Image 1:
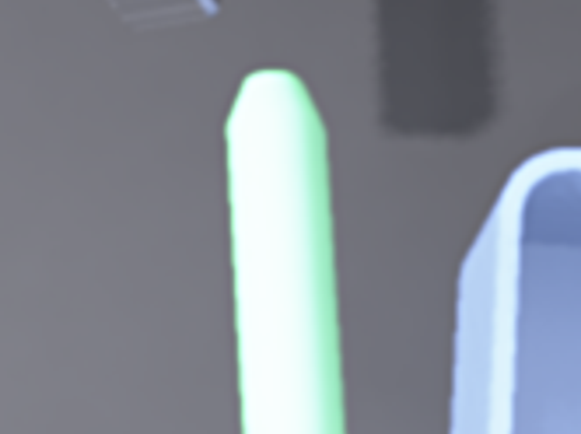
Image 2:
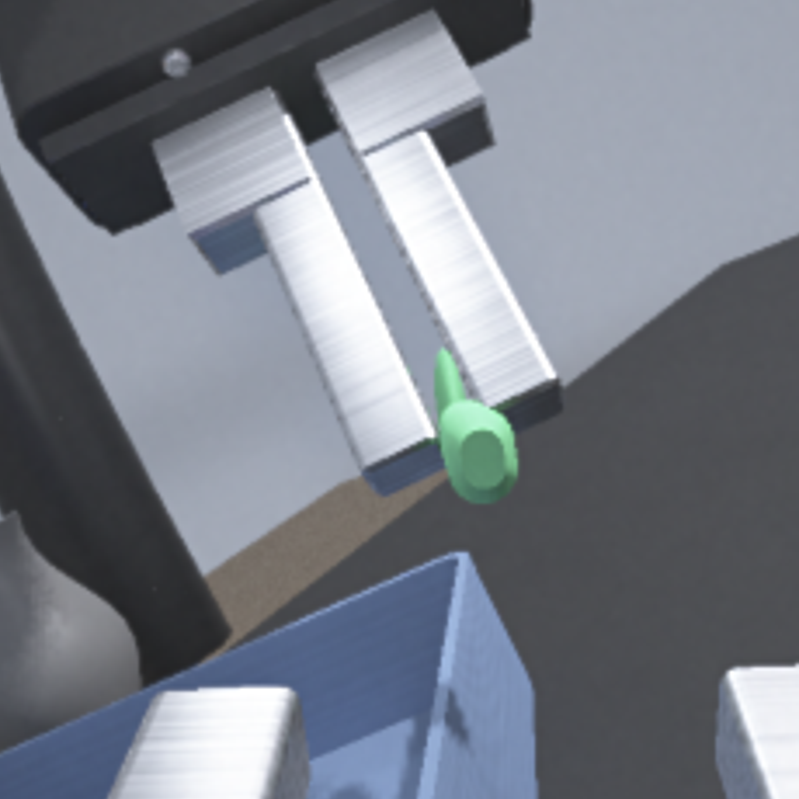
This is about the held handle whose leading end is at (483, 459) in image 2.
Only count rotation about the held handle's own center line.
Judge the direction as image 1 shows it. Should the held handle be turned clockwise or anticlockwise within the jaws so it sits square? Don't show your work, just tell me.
clockwise
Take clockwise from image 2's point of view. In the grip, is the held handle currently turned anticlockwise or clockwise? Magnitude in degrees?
clockwise, 17°
